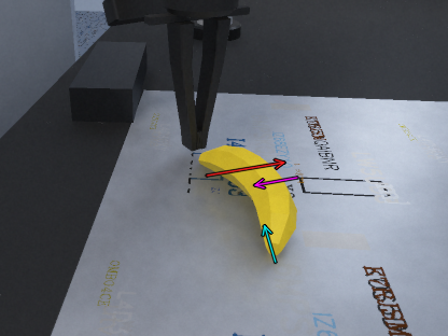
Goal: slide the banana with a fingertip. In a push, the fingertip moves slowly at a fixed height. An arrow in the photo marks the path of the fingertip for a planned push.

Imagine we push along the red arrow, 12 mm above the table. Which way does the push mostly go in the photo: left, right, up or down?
right

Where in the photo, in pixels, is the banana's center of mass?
(255, 185)

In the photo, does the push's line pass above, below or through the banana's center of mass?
Above it

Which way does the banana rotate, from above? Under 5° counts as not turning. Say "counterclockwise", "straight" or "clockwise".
clockwise
